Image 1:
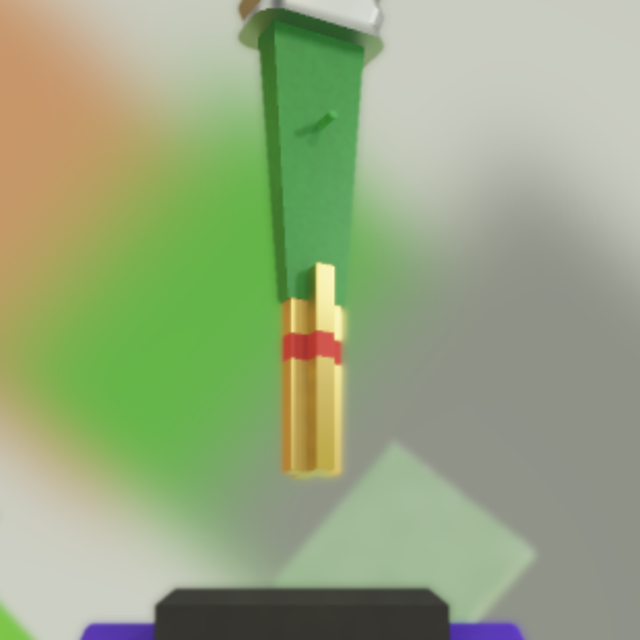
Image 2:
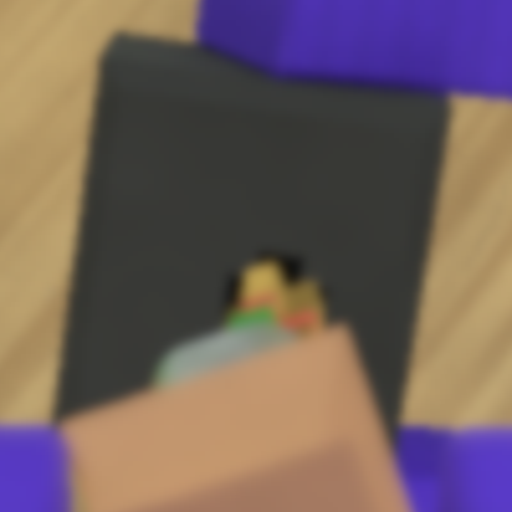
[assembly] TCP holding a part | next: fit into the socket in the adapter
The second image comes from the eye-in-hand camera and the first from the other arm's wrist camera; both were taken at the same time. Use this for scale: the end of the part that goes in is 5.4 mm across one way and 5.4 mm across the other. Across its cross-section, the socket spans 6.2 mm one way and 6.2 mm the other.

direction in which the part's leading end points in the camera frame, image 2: [0.03, -0.27, 0.96]
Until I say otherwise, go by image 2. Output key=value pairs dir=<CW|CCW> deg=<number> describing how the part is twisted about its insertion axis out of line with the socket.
dir=CCW deg=28
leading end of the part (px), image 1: (311, 474)
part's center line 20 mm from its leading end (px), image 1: (311, 264)
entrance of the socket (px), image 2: (274, 304)
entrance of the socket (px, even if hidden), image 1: (290, 595)
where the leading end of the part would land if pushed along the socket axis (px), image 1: (311, 595)
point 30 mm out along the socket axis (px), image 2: (267, 405)
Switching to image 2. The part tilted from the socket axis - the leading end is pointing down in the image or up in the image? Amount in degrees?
0°
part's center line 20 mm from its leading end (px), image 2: (271, 376)
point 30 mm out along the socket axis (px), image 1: (290, 280)
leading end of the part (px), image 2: (275, 307)
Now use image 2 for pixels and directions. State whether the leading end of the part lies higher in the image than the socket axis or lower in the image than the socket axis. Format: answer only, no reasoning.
higher
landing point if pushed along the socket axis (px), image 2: (278, 274)
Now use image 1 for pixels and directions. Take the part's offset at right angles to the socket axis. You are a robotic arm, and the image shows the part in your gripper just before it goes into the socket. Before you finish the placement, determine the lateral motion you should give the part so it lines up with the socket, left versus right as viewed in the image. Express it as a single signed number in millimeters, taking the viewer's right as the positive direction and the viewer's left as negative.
-2 mm
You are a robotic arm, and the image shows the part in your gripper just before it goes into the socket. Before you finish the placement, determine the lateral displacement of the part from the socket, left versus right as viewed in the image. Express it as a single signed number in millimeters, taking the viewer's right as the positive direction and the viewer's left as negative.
+2 mm
